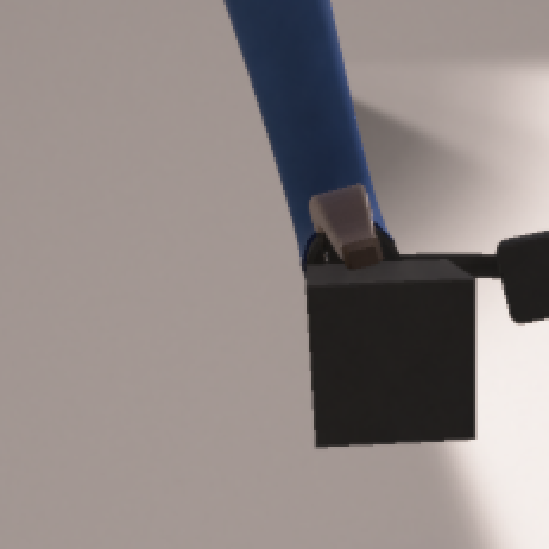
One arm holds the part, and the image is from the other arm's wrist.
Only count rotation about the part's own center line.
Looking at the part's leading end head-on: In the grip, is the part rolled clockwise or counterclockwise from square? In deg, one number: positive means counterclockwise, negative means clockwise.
-12
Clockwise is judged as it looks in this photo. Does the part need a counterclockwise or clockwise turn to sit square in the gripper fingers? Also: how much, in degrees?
12° counterclockwise
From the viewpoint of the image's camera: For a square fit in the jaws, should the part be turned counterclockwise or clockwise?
Counterclockwise
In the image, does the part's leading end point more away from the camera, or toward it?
Toward
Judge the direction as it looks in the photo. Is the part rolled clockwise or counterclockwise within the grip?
Clockwise
